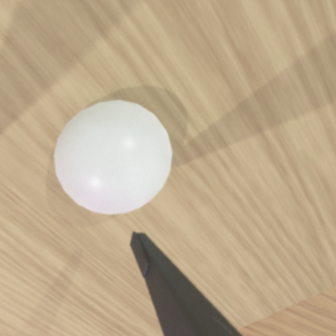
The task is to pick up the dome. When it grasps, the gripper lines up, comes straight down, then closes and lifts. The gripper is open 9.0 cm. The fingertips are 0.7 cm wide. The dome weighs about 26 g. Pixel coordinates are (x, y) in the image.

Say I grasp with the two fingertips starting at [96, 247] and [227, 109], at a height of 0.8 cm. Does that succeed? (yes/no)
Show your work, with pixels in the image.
Way in: clear.
The fingers overlap it by 1.0 cm from their tips.
They meet a corner or a slope.
That's too steep for friction to hold.
Answer: no
